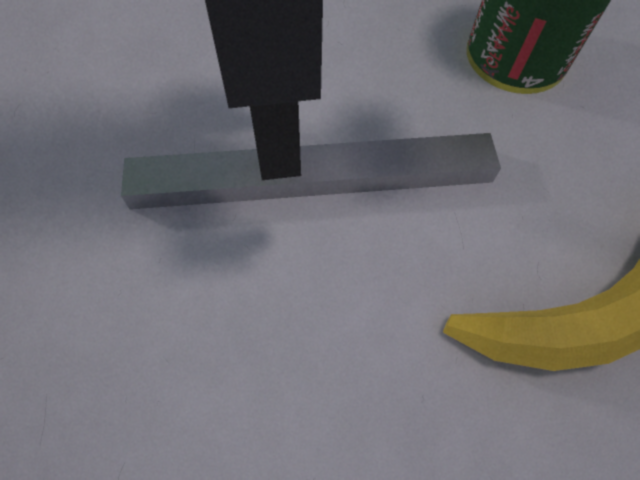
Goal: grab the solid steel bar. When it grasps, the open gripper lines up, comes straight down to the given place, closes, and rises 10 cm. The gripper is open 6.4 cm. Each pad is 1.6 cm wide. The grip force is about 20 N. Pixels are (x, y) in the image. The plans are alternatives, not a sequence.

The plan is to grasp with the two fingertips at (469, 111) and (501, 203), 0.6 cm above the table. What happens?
It swings in the fingers, since they grip too far from its center of mass.

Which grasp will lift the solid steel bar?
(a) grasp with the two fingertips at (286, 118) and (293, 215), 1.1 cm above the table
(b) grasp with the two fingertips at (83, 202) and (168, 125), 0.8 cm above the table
(a)

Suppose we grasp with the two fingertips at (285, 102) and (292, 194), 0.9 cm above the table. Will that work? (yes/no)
yes

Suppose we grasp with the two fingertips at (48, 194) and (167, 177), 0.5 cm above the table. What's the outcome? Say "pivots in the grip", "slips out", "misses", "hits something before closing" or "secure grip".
hits something before closing

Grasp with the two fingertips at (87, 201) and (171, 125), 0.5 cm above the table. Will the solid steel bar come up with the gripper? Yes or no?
No

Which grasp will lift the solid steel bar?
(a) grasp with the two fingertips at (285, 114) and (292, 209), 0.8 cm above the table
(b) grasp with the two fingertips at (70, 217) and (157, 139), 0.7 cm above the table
(a)

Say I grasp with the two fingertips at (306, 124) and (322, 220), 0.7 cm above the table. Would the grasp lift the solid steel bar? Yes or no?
Yes

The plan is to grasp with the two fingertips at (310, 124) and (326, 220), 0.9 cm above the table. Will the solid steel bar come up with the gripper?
Yes

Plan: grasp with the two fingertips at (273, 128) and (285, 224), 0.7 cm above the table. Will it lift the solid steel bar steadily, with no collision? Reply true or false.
true
